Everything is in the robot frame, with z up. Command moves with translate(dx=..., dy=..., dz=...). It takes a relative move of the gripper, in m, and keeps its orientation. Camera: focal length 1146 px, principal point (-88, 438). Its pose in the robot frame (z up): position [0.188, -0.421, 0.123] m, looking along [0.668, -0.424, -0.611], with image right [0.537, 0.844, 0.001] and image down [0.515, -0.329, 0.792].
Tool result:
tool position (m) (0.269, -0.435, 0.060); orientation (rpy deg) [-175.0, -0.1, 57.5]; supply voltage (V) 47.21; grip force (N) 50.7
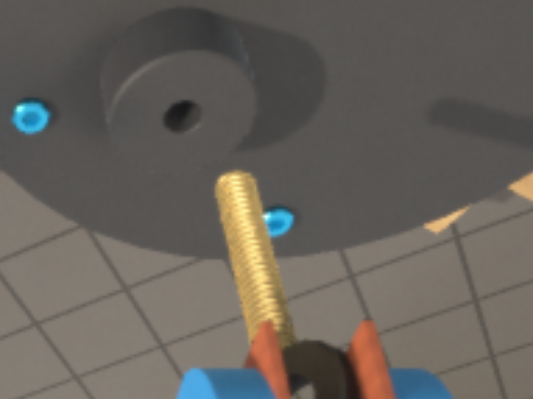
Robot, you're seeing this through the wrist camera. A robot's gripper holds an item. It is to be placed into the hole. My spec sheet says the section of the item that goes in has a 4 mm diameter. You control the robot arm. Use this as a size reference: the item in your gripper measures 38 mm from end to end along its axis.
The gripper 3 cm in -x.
translate(dx=-0.030, dy=0.000, dz=0.000)
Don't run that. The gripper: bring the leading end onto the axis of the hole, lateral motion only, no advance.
translate(dx=0.002, dy=-0.004, dz=0.000)
